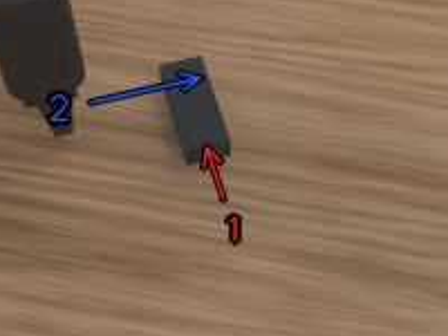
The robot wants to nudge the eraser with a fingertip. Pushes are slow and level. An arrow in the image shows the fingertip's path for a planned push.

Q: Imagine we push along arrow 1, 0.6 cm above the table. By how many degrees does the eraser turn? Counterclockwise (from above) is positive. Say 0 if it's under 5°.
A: 0
